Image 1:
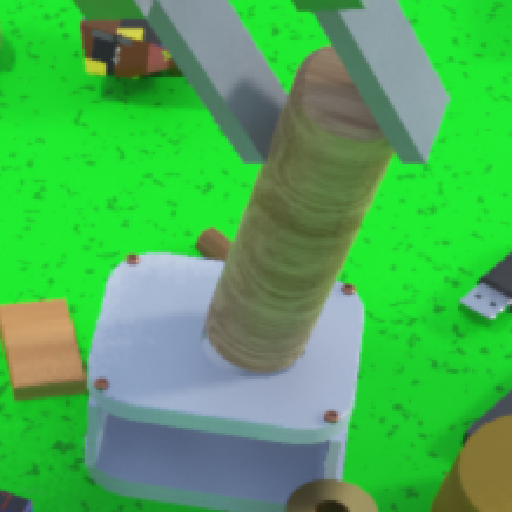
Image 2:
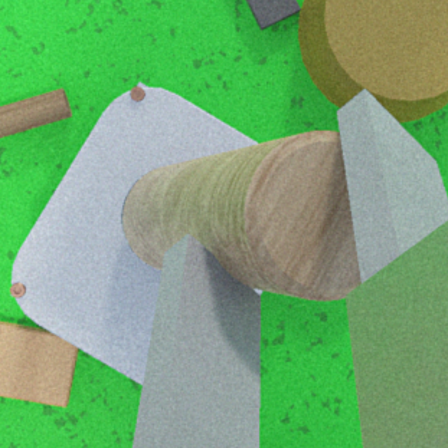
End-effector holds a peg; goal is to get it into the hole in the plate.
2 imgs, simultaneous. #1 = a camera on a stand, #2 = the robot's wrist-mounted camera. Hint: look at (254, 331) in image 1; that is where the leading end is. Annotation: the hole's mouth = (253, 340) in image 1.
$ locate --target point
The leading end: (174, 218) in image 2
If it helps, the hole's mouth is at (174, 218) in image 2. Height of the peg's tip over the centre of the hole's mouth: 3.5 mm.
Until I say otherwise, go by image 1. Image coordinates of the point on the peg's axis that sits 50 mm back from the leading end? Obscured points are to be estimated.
(296, 230)
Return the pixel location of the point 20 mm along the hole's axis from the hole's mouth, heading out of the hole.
(259, 288)
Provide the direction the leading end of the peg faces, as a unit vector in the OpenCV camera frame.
[-0.17, 0.52, 0.83]
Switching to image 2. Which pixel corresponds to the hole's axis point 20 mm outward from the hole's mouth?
(172, 220)
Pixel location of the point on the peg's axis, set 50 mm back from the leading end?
(227, 217)
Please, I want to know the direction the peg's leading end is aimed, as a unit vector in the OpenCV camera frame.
[-0.33, 0.05, 0.94]
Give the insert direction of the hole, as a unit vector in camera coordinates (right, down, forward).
[-0.07, 0.02, 1.00]
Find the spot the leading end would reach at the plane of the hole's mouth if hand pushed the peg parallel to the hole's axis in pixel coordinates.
(174, 218)
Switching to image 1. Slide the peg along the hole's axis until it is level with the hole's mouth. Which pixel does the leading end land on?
(253, 340)
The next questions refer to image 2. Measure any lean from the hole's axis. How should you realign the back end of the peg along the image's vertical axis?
Tilt it down
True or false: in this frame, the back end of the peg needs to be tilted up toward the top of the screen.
False
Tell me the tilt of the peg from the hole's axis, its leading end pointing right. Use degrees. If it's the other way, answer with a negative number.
-15
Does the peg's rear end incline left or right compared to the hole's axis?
right
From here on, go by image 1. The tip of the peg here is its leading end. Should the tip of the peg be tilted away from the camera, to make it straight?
No
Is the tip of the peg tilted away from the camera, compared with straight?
Yes
